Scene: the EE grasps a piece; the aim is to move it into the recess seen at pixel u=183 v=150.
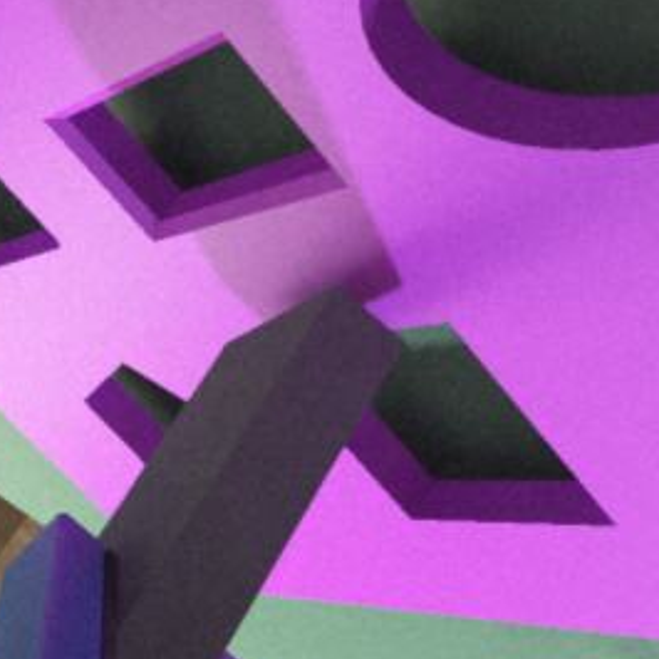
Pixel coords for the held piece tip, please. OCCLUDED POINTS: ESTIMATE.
(310, 341)
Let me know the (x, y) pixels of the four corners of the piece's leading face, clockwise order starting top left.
(227, 340), (337, 282), (406, 341), (287, 391)
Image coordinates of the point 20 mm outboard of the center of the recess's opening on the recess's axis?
(68, 289)
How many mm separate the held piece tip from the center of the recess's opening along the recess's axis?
3.3 mm
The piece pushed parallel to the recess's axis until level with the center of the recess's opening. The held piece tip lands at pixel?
(325, 318)
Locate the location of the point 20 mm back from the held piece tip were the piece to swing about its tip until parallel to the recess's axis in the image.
(210, 485)
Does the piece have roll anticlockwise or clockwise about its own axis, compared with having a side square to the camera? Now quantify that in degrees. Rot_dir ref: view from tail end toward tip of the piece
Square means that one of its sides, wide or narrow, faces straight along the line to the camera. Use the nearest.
17° clockwise
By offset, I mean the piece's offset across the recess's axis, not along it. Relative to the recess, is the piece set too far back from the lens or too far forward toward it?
Too far back from the lens, 9.8 mm.
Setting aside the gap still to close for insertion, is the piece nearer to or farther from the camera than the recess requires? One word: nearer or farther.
farther
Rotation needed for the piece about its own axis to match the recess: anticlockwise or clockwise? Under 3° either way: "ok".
Clockwise
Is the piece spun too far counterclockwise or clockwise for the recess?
Counterclockwise
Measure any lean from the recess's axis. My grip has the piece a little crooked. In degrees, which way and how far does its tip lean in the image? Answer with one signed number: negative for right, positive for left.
2°
